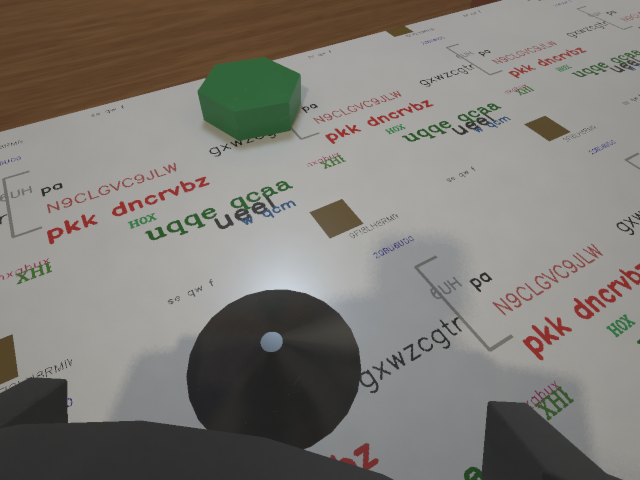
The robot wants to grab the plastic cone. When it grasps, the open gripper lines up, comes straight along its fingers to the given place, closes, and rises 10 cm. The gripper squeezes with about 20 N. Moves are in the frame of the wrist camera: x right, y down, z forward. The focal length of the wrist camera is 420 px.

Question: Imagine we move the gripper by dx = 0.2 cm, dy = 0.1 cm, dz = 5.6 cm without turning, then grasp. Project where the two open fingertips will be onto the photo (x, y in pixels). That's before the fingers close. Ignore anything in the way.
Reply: (164, 355) and (430, 368)

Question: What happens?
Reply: It slips out of the fingers as they lift.

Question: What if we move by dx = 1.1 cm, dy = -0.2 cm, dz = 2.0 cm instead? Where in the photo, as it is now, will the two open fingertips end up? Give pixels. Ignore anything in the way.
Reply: (150, 380) and (495, 398)

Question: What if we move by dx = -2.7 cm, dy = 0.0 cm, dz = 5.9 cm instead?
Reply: (91, 351) and (349, 364)
